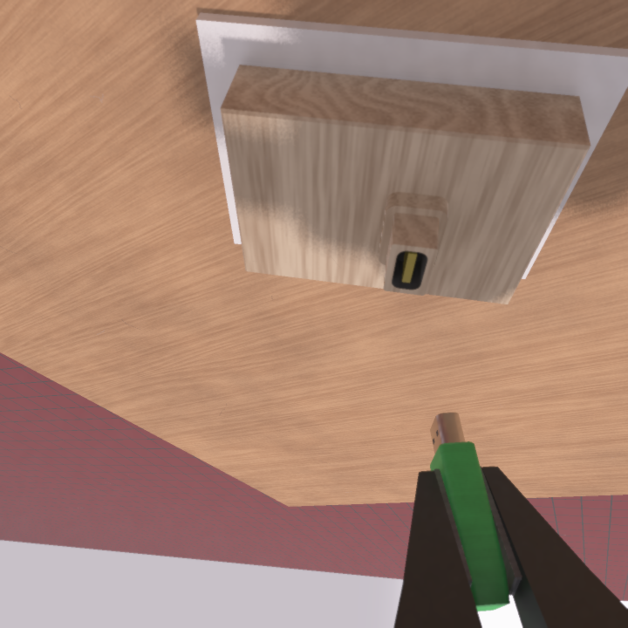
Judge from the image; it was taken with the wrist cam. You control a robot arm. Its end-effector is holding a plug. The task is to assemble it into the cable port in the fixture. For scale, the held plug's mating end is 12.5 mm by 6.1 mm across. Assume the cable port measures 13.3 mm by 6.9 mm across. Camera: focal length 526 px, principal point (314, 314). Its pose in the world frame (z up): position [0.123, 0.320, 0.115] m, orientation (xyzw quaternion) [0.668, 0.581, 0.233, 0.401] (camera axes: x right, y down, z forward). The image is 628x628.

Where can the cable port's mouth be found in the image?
(409, 271)
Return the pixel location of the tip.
(443, 421)
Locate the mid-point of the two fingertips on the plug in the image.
(455, 476)
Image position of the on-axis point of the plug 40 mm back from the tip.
(480, 589)
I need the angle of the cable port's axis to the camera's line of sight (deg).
49°
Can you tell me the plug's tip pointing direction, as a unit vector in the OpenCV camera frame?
[-0.06, -0.82, 0.57]
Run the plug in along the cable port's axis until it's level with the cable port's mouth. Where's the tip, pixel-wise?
(444, 366)
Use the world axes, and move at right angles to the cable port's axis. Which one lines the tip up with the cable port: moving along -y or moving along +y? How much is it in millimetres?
-y, 6.9 mm
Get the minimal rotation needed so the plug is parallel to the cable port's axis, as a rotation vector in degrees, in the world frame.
[12, -3, 0]
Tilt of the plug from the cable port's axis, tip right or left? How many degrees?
left, 12°
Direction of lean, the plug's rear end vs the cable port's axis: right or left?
right
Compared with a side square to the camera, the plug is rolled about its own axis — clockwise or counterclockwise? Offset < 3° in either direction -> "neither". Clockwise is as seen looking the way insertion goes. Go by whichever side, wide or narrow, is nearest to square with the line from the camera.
clockwise
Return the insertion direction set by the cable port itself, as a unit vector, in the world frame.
[0.00, 0.00, -1.00]
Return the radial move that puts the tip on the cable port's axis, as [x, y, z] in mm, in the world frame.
[-41.9, -6.9, 0.0]
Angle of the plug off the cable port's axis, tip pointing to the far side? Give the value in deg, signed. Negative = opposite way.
-2
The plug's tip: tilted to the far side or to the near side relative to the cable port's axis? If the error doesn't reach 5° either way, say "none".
none
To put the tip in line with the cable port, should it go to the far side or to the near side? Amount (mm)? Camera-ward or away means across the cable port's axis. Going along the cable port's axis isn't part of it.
near side, 41.4 mm
